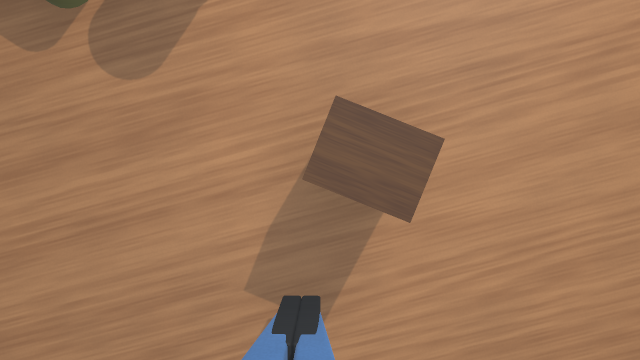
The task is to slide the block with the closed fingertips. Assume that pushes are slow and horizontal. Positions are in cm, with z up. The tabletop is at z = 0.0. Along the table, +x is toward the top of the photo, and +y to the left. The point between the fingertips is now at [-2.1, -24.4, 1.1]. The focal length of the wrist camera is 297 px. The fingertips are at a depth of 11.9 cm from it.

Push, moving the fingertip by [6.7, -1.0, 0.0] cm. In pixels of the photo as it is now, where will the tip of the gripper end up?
[327, 143]

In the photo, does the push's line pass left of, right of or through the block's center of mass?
Left of it

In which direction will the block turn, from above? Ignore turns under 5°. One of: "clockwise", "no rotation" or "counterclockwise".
clockwise

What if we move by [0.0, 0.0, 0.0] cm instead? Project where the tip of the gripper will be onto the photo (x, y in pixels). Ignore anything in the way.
[301, 311]

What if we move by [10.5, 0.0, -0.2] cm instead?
[301, 48]
